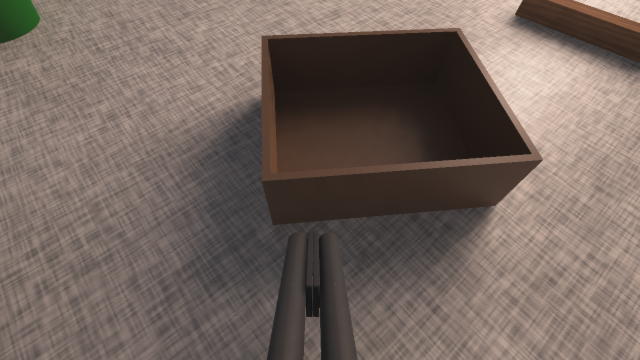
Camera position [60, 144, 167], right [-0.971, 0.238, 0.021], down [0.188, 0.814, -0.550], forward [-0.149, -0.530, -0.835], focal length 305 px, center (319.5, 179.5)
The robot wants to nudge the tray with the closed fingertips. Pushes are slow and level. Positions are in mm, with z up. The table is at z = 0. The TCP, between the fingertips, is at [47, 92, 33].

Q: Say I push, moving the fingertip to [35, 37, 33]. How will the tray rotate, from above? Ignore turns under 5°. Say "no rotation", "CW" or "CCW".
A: CW

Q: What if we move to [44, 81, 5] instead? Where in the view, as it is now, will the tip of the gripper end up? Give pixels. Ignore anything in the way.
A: [313, 241]

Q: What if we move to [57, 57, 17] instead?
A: [281, 200]

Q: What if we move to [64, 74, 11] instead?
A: [275, 234]

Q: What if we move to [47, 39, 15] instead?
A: [293, 172]
